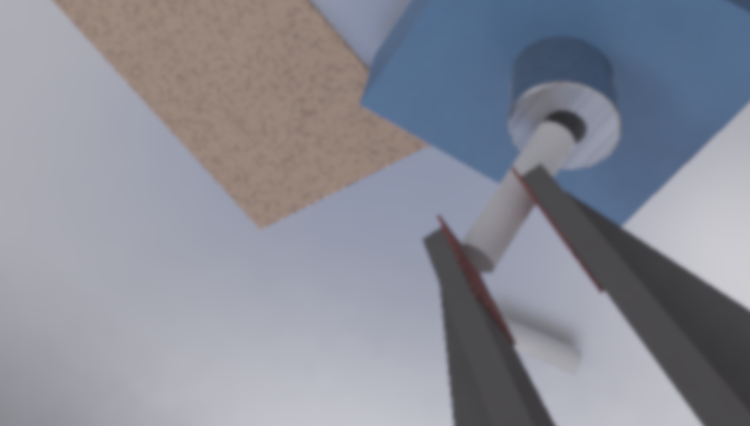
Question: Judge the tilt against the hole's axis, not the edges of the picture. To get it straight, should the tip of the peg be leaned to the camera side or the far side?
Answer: Lean it 11° to the far side.
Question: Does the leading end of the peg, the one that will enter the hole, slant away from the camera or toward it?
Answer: toward
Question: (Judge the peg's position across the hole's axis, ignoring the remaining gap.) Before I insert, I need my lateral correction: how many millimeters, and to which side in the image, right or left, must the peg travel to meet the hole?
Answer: 1.3 mm, right
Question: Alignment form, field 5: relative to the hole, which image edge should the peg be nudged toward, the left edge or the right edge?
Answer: Right edge
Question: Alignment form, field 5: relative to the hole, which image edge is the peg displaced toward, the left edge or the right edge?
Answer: Left edge
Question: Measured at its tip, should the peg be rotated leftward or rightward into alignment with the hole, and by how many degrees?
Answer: Leftward, 25°
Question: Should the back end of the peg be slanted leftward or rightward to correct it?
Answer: It should be slanted rightward.
